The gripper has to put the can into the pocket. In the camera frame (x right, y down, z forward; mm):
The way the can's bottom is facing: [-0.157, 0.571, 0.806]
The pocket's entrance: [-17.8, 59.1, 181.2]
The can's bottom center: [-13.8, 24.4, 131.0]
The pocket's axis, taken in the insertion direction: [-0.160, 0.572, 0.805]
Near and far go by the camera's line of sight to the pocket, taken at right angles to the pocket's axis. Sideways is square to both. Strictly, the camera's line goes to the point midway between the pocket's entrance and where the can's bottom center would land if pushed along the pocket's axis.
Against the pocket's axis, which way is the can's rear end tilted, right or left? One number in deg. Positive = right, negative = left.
0

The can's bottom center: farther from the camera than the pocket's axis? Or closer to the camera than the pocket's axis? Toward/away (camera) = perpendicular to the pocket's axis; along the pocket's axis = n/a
closer

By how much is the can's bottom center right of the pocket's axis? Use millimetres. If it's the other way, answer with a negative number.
-6
